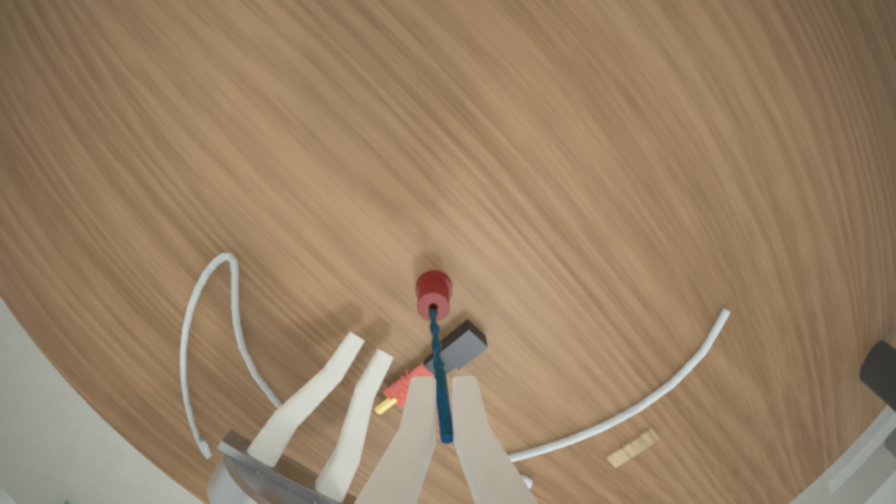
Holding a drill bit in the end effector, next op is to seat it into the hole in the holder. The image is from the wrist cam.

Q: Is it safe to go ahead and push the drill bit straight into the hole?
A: Not yet. Swing the drill bit's back end 5 degrees to the left and 8 degrees nearer to the camera, pivoting on its leading end. Shift the drill bit 5.0 mm further from the camera. Then slide it straight in.
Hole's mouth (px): (433, 307)
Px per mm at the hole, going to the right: 2.1
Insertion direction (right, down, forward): [-0.01, -0.32, 0.95]
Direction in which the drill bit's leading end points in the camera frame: [-0.08, -0.45, 0.89]
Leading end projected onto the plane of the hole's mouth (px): (433, 298)
